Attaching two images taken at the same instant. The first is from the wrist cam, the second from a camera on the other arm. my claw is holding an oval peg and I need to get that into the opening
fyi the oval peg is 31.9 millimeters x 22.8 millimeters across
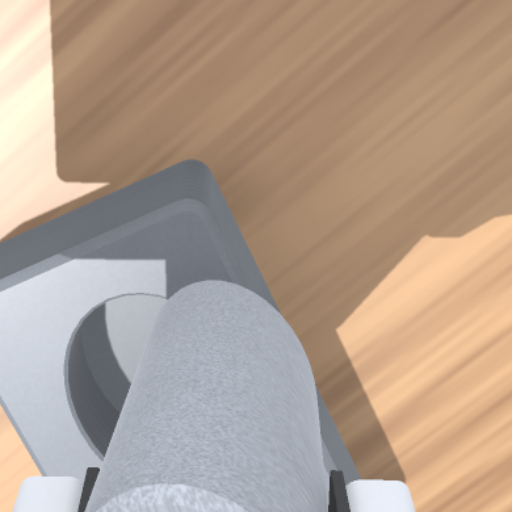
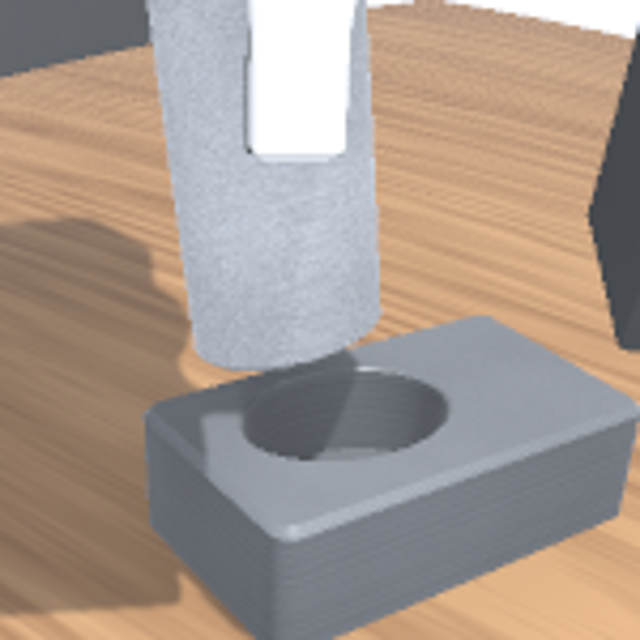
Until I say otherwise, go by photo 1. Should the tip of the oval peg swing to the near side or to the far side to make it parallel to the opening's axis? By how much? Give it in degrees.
Near side, 6°

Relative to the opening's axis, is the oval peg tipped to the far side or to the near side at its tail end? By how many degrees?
Near side, 6°

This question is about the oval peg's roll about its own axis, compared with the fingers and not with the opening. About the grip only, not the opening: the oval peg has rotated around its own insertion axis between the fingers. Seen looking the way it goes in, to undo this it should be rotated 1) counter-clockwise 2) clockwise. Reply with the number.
2

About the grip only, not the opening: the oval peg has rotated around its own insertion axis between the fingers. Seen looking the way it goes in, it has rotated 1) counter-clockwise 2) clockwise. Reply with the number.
1

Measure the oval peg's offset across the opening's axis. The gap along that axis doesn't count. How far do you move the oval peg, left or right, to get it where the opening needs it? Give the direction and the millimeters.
10.3 mm left

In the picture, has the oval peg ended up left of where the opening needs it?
No

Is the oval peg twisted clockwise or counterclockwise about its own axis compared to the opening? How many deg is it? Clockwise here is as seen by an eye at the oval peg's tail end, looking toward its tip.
Clockwise, 5°

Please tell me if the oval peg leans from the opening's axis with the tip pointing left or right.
Right

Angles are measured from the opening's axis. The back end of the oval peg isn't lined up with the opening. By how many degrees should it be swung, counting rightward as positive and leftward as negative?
+3°

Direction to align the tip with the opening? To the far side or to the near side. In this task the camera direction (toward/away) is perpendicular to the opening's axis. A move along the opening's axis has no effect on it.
Far side
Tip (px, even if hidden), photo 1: [232, 382]
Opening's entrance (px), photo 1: [161, 399]
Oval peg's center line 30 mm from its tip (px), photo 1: [221, 484]
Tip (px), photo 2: [289, 332]
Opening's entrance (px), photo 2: [346, 410]
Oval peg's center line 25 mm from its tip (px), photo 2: [276, 189]
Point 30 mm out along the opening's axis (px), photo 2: [356, 232]
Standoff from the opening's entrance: 8.9 mm
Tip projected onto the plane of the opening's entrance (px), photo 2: [288, 381]
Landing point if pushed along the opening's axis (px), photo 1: [231, 353]
